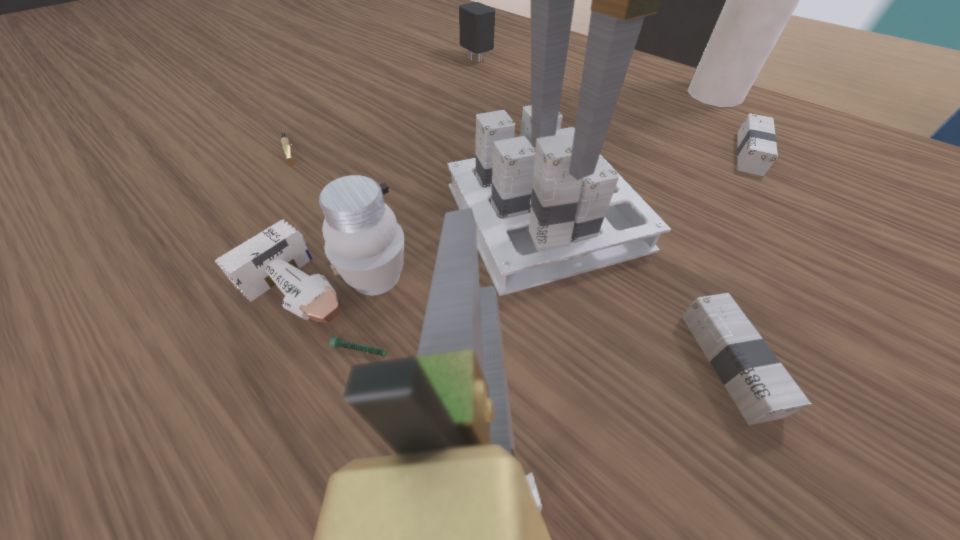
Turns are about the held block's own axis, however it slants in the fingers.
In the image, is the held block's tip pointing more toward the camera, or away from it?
Away
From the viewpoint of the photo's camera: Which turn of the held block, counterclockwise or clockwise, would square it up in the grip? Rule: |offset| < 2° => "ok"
Counterclockwise
